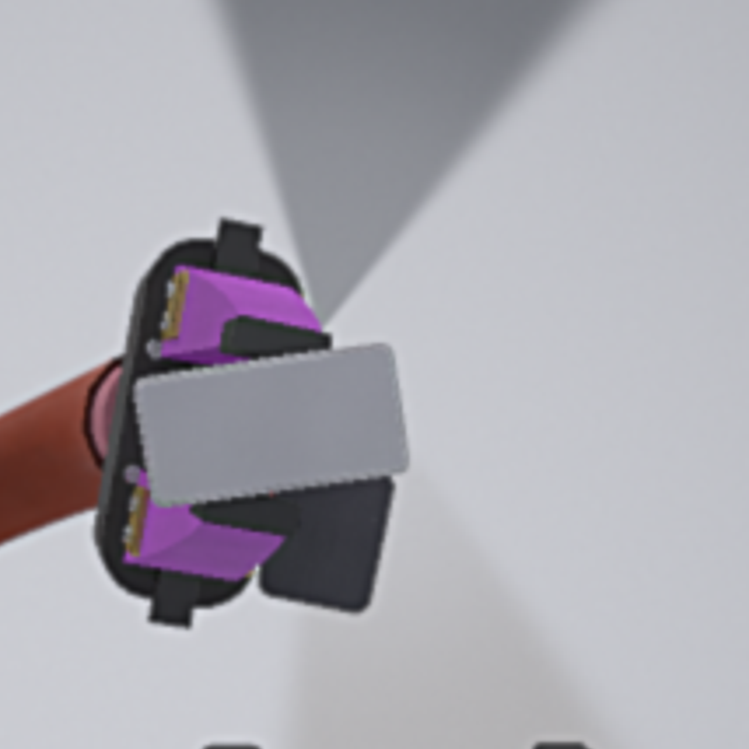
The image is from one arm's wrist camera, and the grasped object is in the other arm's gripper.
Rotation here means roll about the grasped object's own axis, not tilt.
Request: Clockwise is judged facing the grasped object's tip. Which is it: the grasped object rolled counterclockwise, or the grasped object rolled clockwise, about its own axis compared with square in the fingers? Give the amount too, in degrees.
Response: 19.1° counterclockwise
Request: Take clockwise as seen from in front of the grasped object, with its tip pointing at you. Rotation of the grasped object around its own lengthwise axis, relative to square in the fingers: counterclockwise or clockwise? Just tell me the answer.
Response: Counterclockwise
